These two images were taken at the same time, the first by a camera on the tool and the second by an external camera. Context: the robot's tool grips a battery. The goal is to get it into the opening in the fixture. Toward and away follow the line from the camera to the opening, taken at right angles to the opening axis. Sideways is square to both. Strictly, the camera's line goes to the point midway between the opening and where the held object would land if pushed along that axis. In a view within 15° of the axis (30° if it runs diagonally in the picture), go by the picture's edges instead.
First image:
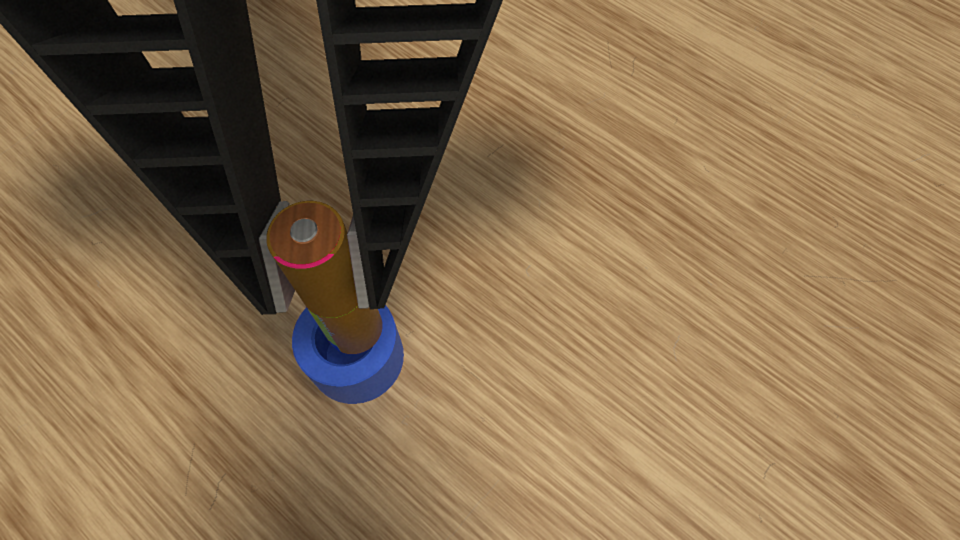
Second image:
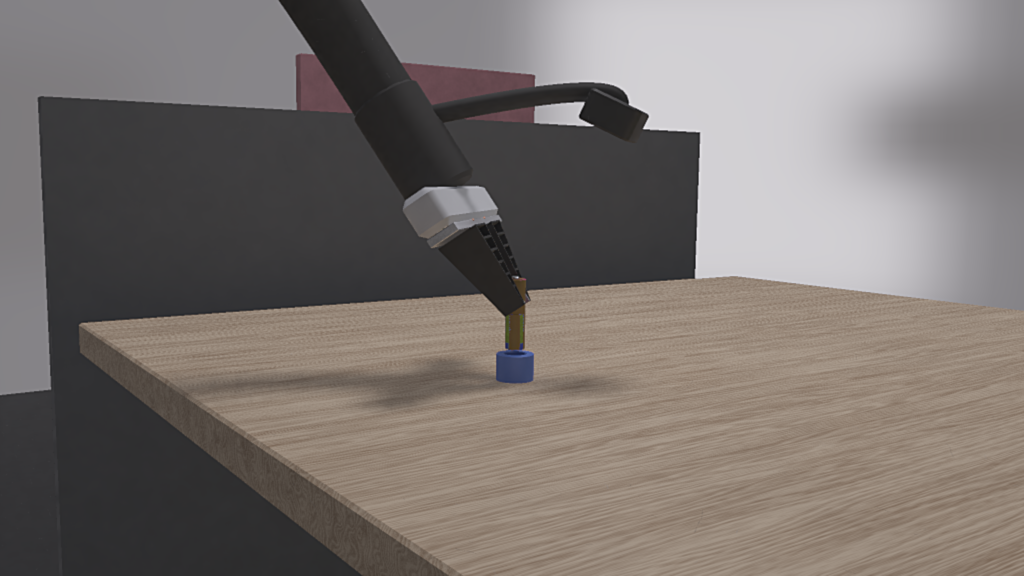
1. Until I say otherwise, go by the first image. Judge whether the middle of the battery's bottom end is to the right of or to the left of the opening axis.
Right
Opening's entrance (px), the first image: (343, 335)
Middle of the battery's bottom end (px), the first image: (354, 327)
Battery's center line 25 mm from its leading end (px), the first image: (333, 288)
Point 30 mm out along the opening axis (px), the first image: (316, 288)
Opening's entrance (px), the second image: (515, 353)
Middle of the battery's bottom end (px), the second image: (514, 348)
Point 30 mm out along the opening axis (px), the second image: (515, 311)
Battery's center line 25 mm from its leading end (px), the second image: (515, 313)
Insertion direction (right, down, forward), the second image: [-0.01, 0.99, 0.12]
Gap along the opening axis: 3 mm
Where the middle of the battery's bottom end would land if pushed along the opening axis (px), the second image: (514, 352)
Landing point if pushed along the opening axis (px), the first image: (356, 331)
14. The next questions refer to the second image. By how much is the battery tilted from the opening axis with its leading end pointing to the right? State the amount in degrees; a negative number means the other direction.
0
